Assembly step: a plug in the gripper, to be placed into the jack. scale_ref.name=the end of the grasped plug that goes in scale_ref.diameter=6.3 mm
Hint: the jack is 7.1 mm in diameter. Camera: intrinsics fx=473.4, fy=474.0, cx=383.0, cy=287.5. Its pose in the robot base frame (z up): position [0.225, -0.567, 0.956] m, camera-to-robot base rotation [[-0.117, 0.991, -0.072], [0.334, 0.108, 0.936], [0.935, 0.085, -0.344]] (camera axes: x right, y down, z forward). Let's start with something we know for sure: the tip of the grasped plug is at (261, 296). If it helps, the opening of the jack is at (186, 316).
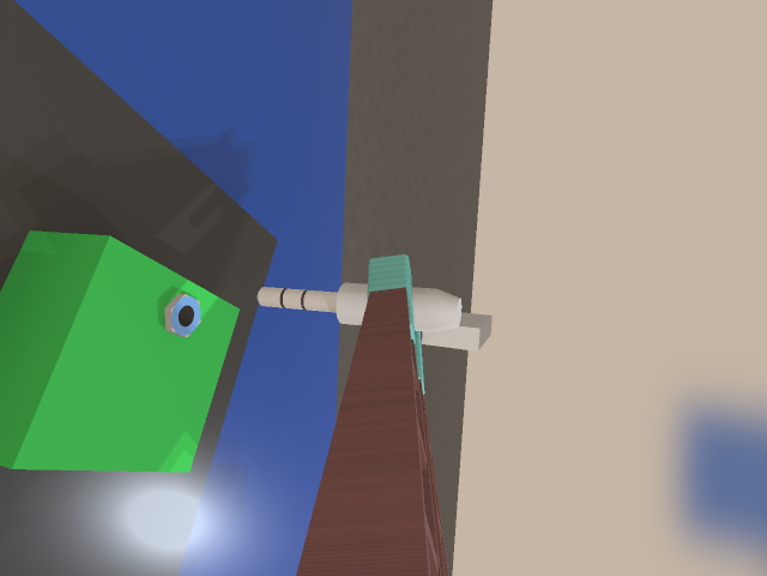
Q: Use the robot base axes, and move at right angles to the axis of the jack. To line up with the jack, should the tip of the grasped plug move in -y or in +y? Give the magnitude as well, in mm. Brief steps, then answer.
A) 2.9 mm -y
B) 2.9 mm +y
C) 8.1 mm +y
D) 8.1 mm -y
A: Move down in the image ≈ 9.4 mm, along [1.00, -0.01, 0.00]
Move away from the camera ≈ -8.0 mm, along [0.01, 1.00, 0.00]
y: 9.4 × -0.01 + -8.0 × 1.0 = -8.1 mm
So: D
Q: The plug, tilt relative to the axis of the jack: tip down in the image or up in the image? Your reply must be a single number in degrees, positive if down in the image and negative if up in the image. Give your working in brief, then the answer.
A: Tip at (261, 296)
50 mm back along its center line: (406, 308)
If it were straight, that would be at (404, 311)
The difference has a component of 3.8 px up in the image
At about 3.38 px/mm, that's 3.8 / 3.38 = 1.1 mm
Its tail end leans asin(1.1 / 50) = 1° that way, so its tip points down in the image
So: 1
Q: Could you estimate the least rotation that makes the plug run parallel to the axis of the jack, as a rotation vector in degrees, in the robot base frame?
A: [1, 1, 0]
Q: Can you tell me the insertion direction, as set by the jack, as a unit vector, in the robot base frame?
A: [0.00, 0.00, -1.00]
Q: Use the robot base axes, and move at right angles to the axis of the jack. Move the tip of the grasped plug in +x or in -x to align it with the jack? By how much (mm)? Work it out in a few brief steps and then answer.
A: Move down in the image ≈ 9.4 mm, along [1.00, -0.01, 0.00]
Move away from the camera ≈ -8.0 mm, along [0.01, 1.00, 0.00]
x: 9.4 × 1.0 + -8.0 × 0.01 = 9.3 mm
So: 9.3 mm +x
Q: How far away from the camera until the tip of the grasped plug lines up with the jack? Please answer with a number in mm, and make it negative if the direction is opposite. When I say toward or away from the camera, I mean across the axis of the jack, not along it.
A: -8.0
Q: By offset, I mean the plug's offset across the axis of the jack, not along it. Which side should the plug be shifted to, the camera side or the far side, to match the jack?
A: The camera side, 8.0 mm.
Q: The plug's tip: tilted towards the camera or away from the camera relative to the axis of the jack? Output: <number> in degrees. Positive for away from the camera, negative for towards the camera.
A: -1
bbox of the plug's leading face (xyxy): [257, 289, 264, 302]
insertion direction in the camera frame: [-0.94, -0.09, 0.34]
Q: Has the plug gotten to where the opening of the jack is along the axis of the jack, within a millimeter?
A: no
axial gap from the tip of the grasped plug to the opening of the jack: 22.1 mm
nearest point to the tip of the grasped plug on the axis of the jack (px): (242, 323)
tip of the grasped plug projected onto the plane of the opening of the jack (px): (207, 290)
